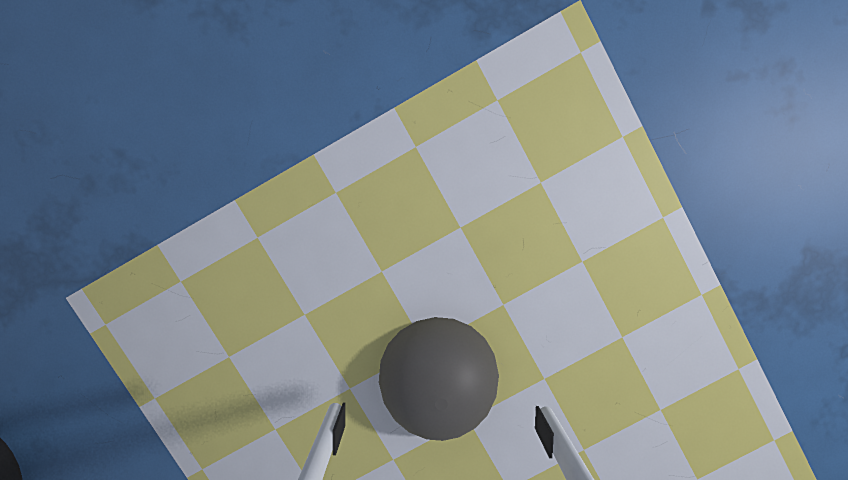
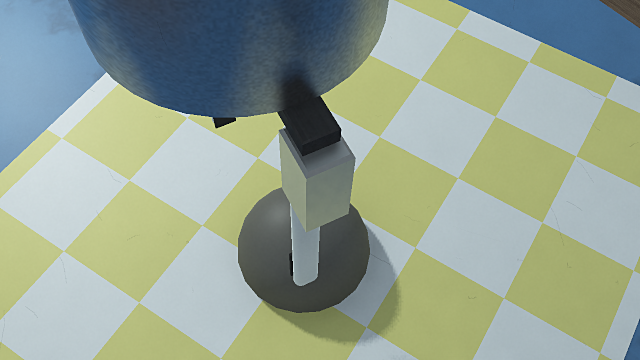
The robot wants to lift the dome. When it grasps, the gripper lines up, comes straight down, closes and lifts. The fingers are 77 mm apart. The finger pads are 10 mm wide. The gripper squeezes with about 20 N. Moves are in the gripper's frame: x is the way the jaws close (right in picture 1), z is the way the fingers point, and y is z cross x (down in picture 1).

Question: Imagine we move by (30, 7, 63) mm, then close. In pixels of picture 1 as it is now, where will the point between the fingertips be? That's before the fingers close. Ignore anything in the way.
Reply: (488, 370)

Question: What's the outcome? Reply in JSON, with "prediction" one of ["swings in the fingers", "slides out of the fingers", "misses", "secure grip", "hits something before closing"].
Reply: {"prediction": "hits something before closing"}
